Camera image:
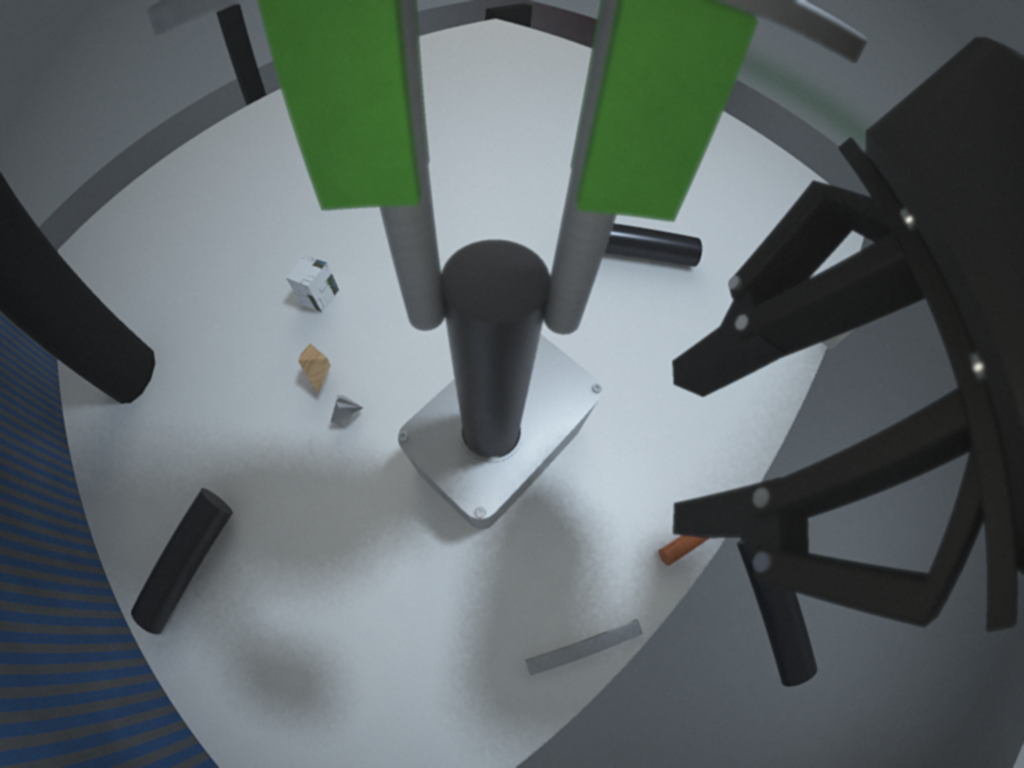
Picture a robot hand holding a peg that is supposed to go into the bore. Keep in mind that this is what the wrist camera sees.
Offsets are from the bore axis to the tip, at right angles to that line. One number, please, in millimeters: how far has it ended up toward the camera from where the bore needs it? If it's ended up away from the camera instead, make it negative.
+1.2 mm
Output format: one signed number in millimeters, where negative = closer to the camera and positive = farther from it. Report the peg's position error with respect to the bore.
-1.2
